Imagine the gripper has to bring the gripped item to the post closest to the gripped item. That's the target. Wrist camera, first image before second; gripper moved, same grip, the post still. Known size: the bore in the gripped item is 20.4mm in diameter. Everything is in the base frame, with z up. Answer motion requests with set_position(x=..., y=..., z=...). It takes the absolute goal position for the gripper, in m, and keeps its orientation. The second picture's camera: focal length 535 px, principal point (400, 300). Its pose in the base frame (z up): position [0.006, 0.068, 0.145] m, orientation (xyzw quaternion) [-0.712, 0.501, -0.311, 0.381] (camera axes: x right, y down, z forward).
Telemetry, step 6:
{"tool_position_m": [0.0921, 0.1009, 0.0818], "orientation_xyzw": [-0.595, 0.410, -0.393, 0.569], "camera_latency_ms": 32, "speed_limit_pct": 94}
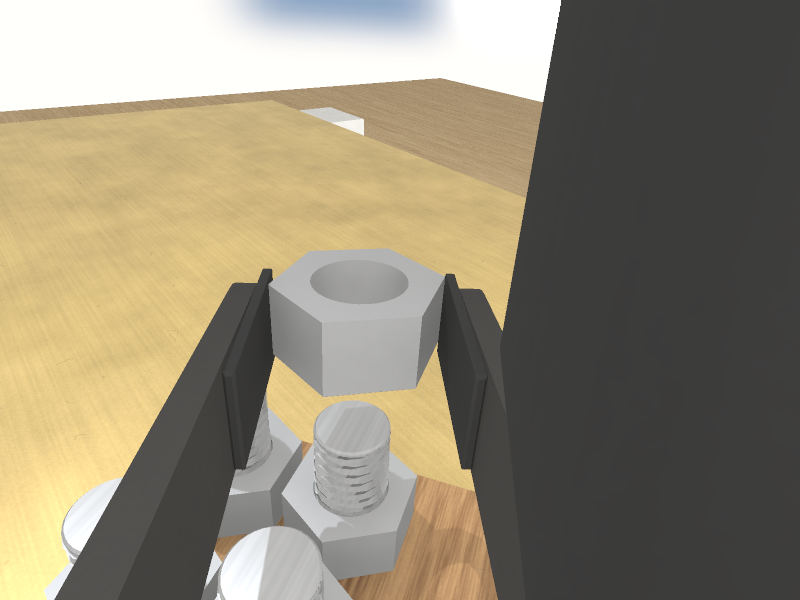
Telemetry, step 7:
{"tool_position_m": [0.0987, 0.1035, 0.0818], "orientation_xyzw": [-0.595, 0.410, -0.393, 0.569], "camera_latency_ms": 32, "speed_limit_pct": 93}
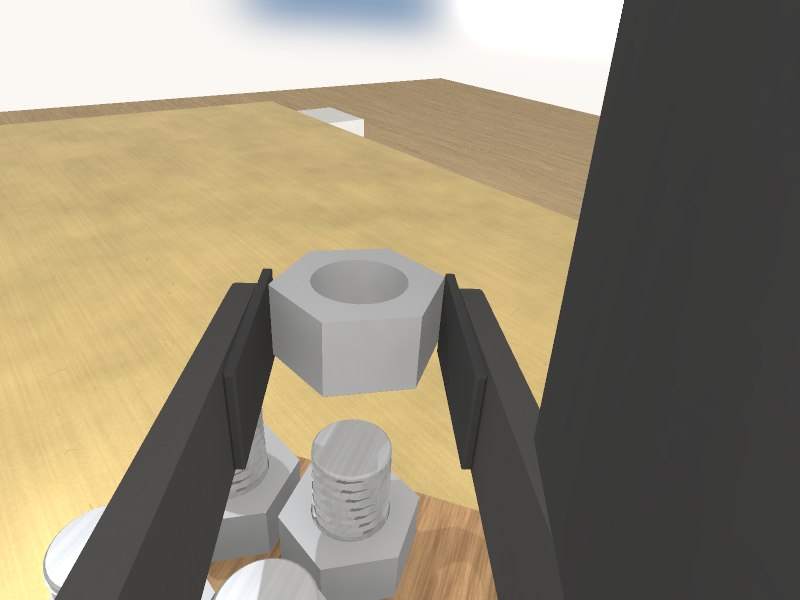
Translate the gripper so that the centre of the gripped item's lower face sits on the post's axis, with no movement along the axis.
set_position(x=0.0938, y=0.1026, z=0.0818)
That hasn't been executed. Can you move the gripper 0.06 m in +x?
set_position(x=0.1587, y=0.1035, z=0.0818)
